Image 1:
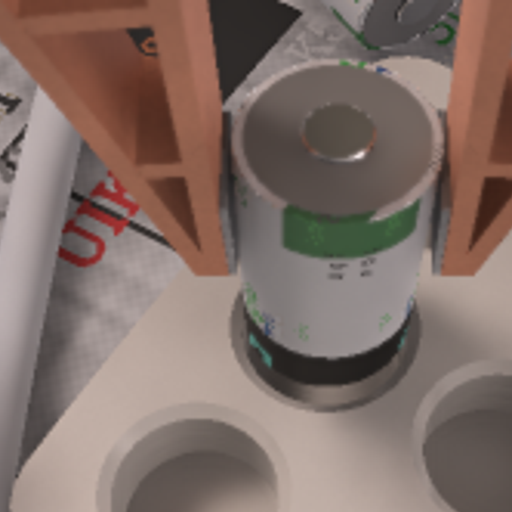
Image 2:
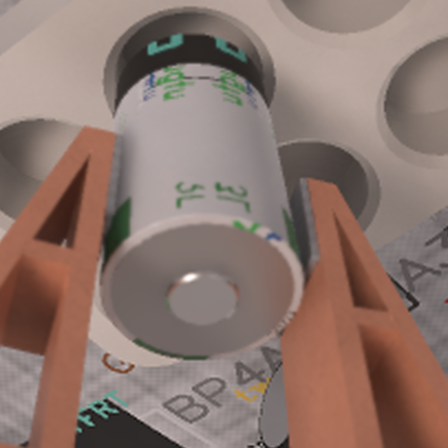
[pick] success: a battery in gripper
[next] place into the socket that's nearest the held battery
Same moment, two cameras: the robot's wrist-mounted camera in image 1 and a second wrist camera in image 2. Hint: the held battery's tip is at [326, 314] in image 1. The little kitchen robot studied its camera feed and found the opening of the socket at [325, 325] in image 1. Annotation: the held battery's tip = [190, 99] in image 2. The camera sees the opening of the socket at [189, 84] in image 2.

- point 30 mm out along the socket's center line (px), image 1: [329, 236]
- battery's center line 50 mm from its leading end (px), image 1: [338, 136]
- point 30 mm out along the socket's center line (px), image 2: [192, 184]
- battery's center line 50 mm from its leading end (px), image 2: [202, 294]
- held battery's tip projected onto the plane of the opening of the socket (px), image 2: [189, 85]
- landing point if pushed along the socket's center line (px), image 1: [326, 326]
